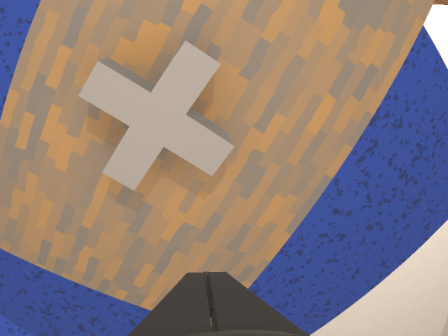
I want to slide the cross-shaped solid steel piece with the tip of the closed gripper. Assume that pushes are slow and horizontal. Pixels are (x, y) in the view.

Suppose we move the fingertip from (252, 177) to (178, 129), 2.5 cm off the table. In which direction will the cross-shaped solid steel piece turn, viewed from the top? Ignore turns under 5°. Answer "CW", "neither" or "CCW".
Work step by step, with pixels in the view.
In the view, it goes mostly left.
The center of mass is at (158, 114). Projected to the push's height, it's at (157, 118).
The push's line passes through the center of mass.
Pushing left, through the center of mass, slides it with almost no turn.
Answer: neither
